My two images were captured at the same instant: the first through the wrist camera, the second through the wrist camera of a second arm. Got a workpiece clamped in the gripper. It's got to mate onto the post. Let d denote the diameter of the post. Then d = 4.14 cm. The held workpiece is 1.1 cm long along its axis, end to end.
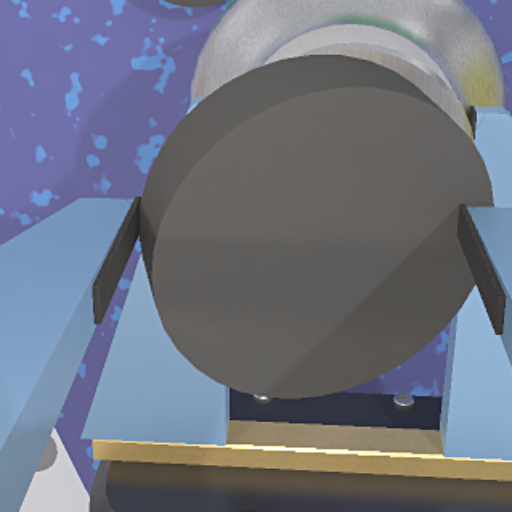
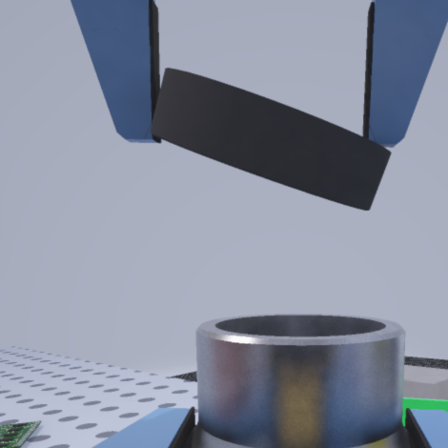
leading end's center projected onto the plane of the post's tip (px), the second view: (264, 321)
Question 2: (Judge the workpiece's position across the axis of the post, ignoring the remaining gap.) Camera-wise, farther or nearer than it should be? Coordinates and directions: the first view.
Nearer
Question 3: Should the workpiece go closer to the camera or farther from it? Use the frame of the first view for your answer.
Farther
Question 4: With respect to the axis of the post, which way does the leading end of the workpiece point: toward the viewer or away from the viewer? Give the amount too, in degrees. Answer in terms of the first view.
toward, 10.2°
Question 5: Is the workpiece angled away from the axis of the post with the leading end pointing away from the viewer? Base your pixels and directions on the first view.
no
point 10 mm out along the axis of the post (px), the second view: (300, 273)
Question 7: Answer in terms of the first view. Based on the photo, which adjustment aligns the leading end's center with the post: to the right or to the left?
right
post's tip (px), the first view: (351, 165)
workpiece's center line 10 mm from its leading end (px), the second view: (279, 120)
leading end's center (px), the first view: (303, 209)
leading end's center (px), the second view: (263, 172)
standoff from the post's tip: 29.8 mm
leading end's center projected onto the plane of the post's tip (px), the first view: (307, 144)
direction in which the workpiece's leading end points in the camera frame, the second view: [-0.32, 0.89, 0.31]
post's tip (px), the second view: (300, 324)
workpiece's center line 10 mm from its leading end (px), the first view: (327, 249)
